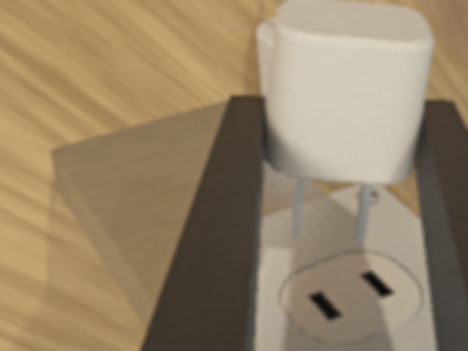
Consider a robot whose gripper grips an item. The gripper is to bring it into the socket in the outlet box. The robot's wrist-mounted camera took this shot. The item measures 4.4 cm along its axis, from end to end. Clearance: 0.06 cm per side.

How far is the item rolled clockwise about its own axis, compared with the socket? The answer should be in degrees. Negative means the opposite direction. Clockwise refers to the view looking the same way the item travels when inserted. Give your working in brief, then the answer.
Across its leading end, its midline runs from (291, 230) to (363, 236)
Matched to the socket, that would run from (296, 241) to (356, 225)
So it's rolled about 32° clockwise
Final answer: 32
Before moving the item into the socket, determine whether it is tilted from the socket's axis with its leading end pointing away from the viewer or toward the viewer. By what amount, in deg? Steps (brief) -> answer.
Leading end at (327, 233)
30 mm back along its center line: (344, 93)
If it were straight, that would be at (337, 103)
The difference has a component of 12.4 px away from the viewer
At about 2.94 px/mm, that's 12.4 / 2.94 = 4.2 mm
Its tail end leans asin(4.2 / 30) = 8° that way, so its leading end points toward the viewer
Final answer: toward, 8°
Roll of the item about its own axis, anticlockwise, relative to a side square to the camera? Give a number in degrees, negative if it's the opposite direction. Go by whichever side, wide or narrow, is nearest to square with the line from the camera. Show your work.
Across its leading end, its midline runs from (291, 230) to (363, 236)
Square to the camera, that would run from (291, 228) to (363, 237)
So it's rolled about 5° anticlockwise
Final answer: 5
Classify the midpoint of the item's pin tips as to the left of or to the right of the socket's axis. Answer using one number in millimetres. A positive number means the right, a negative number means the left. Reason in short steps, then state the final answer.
Leading end at (327, 233), socket at (351, 294)
Gap along the axis ≈ 12.7 mm
Pushed straight in, it lands at (323, 280)
Its miss has a component of 29.0 px to the left
Scale that way ≈ 4.95 px/mm
Offset = 29.0 / 4.95 = 5.9 mm
Final answer: -5.9
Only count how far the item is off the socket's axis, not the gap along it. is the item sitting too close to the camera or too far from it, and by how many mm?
too far from the camera, 3.2 mm
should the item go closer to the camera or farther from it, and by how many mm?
closer to the camera, 3.2 mm
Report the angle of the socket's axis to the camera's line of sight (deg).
46°
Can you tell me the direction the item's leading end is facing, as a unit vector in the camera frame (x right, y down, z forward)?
[-0.09, 0.89, 0.46]
